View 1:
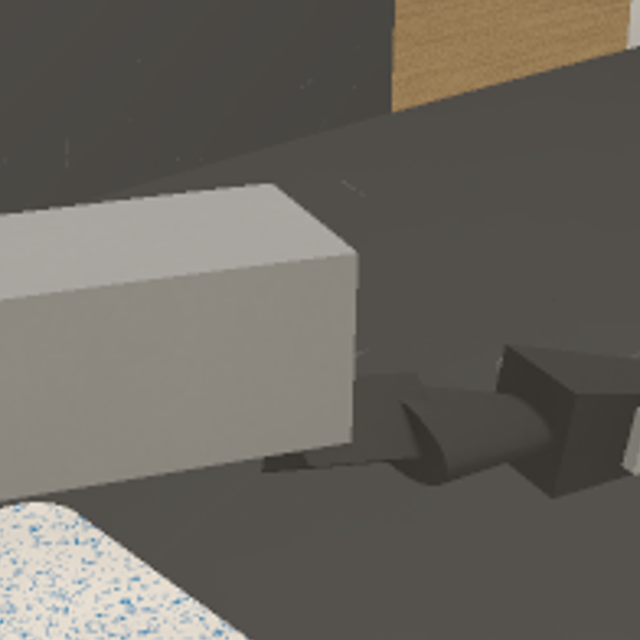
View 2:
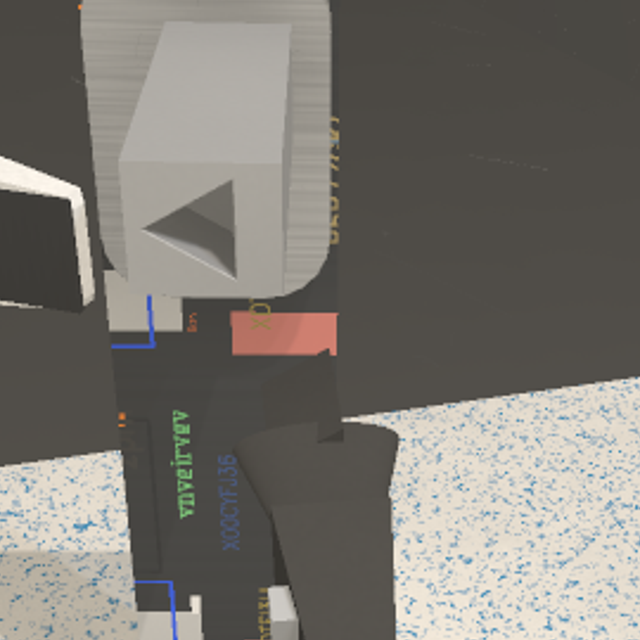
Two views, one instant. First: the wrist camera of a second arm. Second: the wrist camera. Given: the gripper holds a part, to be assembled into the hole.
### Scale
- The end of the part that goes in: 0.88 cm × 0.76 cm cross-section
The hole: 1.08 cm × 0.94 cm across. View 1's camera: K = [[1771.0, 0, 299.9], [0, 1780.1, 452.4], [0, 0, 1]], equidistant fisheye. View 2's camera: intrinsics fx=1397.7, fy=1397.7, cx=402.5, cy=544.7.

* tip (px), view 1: (281, 440)
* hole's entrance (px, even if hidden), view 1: (310, 308)
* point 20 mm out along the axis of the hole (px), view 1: (541, 277)
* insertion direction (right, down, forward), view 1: [-0.92, 0.15, -0.35]
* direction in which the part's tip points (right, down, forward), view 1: [-0.87, 0.07, -0.49]
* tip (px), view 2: (306, 380)
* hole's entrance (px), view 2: (203, 230)
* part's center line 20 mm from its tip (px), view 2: (325, 500)
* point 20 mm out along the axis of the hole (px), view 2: (188, 316)
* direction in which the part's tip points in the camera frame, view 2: [-0.14, -0.68, 0.72]
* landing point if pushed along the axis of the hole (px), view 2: (306, 370)
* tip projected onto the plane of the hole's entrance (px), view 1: (257, 444)
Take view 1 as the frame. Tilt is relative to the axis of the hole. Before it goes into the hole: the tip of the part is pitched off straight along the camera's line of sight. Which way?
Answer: Toward the lens
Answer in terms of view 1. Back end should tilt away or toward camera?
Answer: toward
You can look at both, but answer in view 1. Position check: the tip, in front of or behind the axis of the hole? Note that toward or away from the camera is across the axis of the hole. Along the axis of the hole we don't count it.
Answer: behind
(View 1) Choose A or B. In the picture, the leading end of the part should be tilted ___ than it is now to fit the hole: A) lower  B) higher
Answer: A
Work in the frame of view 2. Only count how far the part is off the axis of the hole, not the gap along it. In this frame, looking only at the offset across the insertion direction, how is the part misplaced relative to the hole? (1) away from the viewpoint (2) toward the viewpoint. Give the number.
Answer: 1
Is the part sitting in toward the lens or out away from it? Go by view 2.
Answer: out
